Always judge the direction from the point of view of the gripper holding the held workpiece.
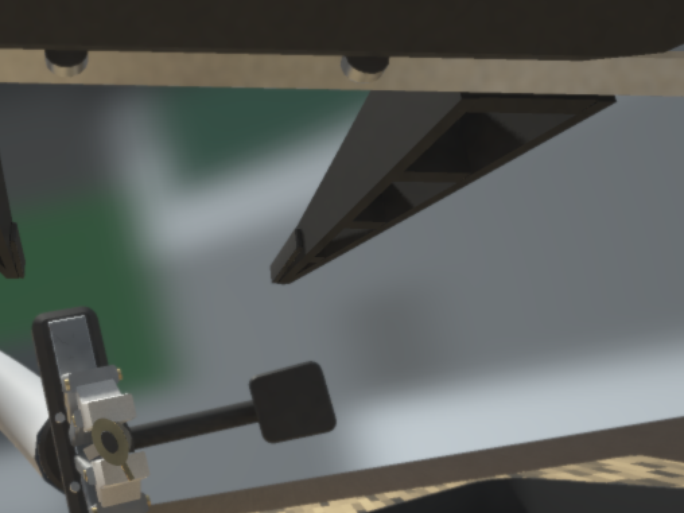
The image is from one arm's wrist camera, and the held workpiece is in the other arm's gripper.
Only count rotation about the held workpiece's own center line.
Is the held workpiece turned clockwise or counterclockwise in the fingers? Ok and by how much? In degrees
clockwise, 16°

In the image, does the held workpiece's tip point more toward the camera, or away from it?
toward

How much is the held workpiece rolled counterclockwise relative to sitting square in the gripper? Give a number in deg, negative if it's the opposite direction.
-16
